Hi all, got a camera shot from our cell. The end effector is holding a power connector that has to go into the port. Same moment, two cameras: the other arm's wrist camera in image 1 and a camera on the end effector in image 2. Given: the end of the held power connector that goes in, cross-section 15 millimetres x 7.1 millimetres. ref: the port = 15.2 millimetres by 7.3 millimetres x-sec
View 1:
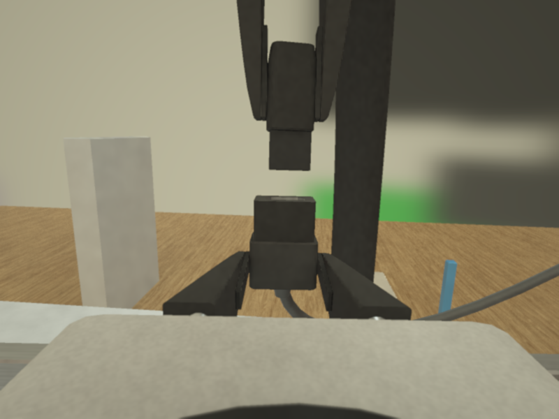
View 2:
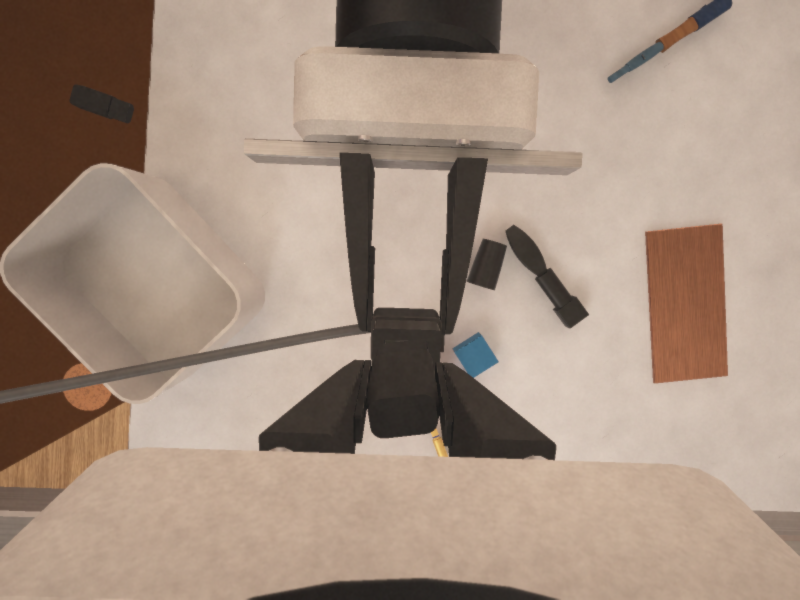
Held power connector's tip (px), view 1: (288, 170)
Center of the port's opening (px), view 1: (284, 198)
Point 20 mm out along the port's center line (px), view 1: (285, 146)
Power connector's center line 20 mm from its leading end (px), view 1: (290, 115)
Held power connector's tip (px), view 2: (403, 351)
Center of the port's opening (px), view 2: (406, 351)
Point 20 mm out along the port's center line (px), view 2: (407, 368)
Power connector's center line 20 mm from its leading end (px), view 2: (403, 376)
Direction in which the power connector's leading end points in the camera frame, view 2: [0.01, -0.23, 0.97]
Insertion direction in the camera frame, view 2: [0.00, -0.15, 0.99]
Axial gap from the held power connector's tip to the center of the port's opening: 11.0 mm
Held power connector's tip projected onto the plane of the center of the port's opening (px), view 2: (403, 343)
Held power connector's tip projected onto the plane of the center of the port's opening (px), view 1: (287, 199)

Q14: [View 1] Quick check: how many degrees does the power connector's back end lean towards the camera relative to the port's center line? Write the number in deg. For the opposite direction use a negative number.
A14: -4

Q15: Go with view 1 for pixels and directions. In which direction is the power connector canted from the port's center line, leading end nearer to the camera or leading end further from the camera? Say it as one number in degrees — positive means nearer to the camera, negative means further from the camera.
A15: 4

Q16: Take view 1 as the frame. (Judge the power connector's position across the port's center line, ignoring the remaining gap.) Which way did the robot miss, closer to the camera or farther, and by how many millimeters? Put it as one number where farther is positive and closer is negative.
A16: -2.6 mm

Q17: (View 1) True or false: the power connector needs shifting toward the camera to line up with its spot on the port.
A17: False

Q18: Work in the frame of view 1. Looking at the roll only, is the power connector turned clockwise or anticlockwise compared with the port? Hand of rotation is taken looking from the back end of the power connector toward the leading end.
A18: Anticlockwise

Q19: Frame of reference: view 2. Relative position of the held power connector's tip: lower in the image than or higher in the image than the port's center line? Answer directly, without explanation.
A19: Higher
